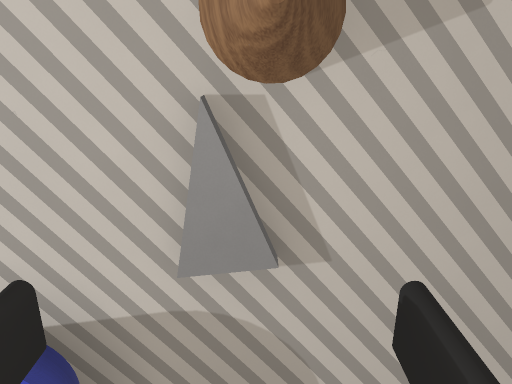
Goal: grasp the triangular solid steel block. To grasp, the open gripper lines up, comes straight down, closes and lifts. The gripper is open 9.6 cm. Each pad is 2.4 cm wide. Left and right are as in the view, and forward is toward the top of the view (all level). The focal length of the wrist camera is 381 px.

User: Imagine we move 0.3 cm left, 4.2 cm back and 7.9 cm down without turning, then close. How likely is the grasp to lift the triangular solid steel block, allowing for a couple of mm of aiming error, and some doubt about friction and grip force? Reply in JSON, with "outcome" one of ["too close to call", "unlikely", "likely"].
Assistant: {"outcome": "unlikely"}

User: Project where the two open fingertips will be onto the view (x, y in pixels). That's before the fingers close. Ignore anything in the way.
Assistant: (134, 287) and (323, 288)

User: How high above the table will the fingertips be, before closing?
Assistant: 0.6 cm
